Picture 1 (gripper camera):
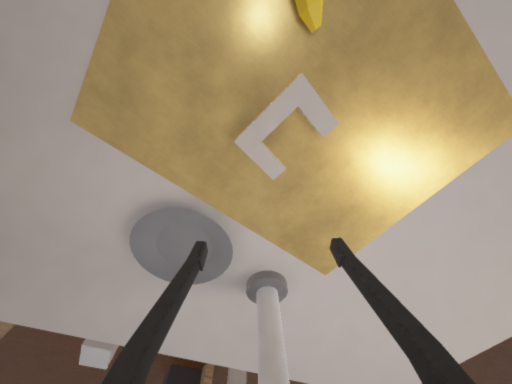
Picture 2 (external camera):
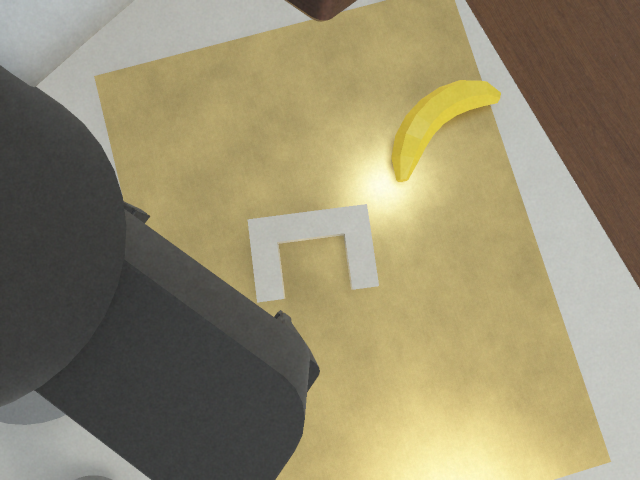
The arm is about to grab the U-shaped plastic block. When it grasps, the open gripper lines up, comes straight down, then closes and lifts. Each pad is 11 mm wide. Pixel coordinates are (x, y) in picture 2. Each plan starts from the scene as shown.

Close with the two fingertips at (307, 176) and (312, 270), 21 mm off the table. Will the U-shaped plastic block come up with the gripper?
No.

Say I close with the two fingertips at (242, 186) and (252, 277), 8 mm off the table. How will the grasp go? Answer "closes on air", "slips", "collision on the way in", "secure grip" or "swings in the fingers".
collision on the way in

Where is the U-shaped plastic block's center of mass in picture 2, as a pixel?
(311, 245)

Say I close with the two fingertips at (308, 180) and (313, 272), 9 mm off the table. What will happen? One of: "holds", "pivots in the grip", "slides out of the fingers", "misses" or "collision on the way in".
holds

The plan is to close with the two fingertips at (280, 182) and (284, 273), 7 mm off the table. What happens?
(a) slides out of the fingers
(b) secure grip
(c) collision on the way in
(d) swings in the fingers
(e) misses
c

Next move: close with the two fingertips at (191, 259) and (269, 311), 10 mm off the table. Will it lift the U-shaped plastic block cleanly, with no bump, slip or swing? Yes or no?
No

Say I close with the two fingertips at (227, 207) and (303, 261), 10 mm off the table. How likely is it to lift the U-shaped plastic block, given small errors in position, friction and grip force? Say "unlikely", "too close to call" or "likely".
likely

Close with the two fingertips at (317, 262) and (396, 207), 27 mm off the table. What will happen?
The fingers miss it, and close on air.

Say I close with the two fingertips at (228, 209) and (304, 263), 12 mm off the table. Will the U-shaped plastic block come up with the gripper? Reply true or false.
true

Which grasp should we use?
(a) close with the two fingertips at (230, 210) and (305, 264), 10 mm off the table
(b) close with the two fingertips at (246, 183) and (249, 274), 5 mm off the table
(a)
